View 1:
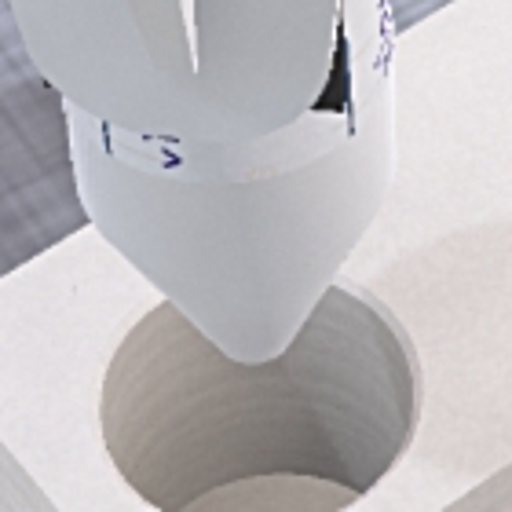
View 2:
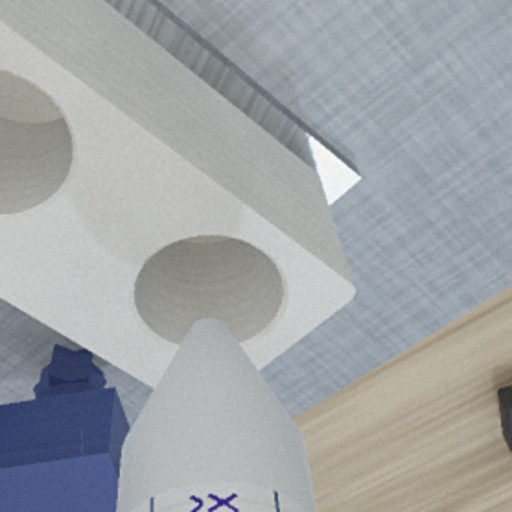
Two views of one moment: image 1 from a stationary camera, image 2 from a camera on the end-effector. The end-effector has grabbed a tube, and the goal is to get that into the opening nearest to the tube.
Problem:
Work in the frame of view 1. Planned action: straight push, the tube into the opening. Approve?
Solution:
Yes. It's lined up and straight, so push it straight in.
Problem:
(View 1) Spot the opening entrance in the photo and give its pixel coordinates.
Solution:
(255, 392)
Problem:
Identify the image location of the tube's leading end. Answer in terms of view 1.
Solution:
(254, 332)
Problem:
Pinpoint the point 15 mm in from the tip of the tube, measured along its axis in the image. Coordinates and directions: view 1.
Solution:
(243, 225)
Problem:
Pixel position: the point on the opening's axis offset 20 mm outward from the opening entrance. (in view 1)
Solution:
(241, 254)
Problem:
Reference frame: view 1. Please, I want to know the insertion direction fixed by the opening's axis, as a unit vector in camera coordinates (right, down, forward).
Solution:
[0.04, 0.74, 0.67]
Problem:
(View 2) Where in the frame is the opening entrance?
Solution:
(208, 298)
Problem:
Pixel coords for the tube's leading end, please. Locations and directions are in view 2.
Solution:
(209, 331)
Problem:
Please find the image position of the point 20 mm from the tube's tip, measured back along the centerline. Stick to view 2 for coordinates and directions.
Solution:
(212, 430)
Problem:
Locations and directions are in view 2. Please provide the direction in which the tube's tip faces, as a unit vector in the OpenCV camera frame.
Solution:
[-0.02, -0.47, 0.88]
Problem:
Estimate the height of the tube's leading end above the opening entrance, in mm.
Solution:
8.7
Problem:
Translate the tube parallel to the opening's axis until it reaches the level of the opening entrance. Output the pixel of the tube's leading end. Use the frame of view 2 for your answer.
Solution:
(207, 297)
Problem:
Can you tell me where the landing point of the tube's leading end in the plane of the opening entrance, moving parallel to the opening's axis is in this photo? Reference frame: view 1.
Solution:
(259, 390)
